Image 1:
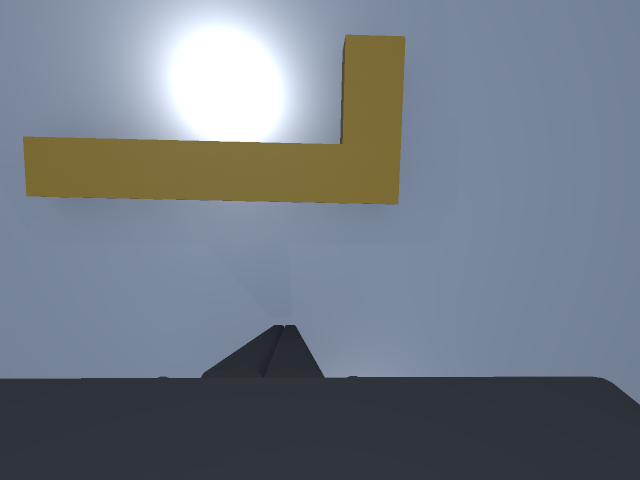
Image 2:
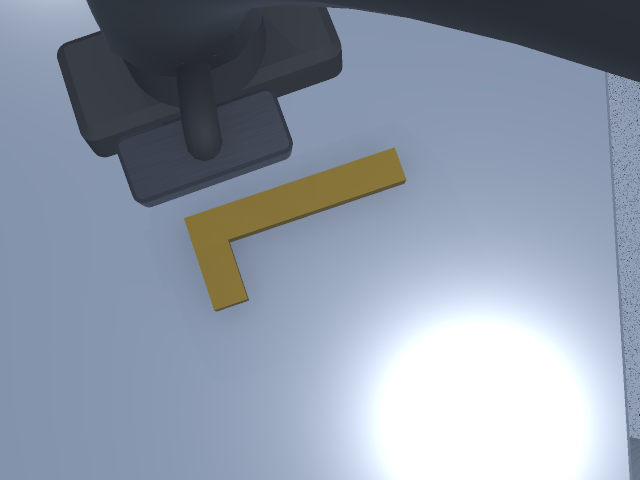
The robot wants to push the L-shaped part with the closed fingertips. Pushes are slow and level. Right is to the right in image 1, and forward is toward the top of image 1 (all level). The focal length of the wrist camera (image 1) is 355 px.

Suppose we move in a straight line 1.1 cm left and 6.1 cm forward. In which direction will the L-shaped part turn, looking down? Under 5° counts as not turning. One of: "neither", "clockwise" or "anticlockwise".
neither

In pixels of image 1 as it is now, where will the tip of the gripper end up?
[247, 151]

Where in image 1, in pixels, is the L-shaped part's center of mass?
[251, 156]
